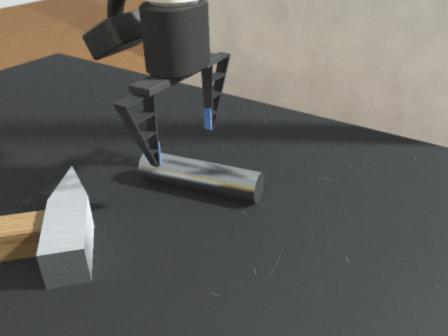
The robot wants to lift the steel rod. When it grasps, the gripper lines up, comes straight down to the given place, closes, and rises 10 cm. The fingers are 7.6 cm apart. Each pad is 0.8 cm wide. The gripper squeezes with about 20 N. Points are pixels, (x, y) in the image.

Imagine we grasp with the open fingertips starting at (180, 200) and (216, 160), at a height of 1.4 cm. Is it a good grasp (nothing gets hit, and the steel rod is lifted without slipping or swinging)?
Yes
